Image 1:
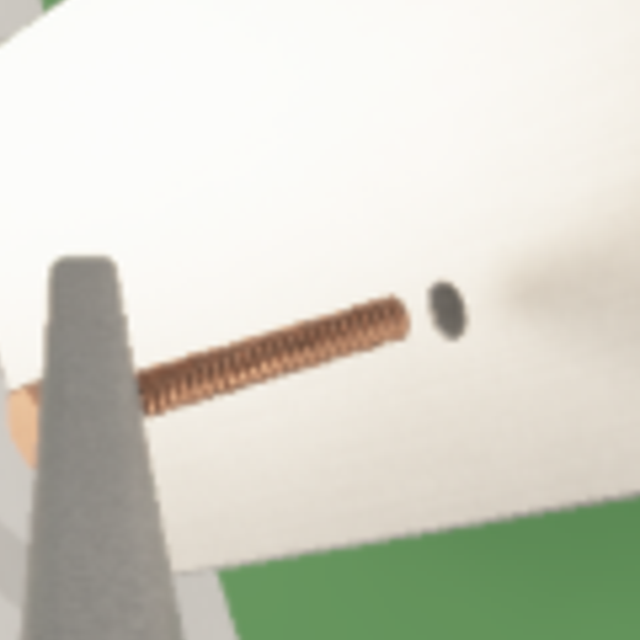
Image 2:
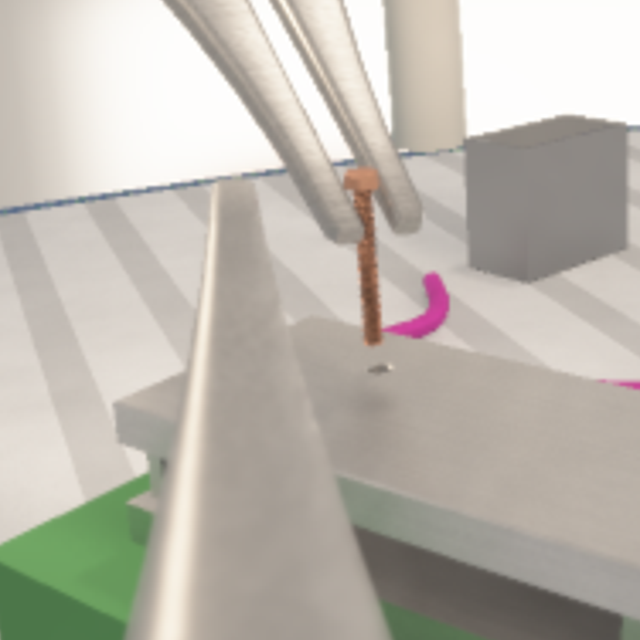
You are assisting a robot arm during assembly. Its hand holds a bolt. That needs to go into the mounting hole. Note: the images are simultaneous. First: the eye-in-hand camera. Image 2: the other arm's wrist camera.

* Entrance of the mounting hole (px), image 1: [446, 310]
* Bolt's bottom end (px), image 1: [397, 317]
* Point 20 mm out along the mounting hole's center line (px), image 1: [172, 393]
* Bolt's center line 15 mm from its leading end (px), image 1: [191, 379]
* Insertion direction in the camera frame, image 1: [0.84, -0.26, 0.47]
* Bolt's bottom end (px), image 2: [373, 343]
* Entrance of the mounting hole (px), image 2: [379, 368]
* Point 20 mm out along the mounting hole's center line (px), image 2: [372, 238]
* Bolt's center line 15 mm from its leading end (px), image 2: [366, 244]
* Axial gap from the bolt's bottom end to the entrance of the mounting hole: 4.0 mm
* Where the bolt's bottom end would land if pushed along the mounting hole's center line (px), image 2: [375, 368]
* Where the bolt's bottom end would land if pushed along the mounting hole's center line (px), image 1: [449, 301]

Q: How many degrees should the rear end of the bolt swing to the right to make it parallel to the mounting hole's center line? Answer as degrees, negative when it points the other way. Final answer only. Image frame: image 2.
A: +1

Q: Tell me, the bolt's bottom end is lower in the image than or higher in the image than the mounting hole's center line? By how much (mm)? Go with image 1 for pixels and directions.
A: 0.5 mm higher

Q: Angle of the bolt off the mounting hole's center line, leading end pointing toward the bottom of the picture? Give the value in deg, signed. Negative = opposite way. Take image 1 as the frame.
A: 0
